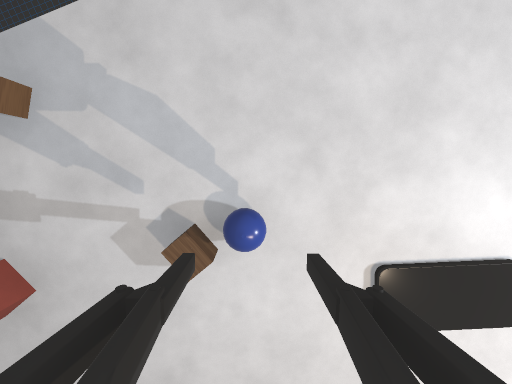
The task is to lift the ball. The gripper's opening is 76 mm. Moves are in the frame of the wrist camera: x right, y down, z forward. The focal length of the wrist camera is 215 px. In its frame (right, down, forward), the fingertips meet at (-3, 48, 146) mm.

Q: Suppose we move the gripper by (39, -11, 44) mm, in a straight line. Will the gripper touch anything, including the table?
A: Yes

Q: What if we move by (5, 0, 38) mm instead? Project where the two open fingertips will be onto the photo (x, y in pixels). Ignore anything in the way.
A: (213, 247) and (302, 247)

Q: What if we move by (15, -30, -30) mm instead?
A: (206, 224) and (347, 224)
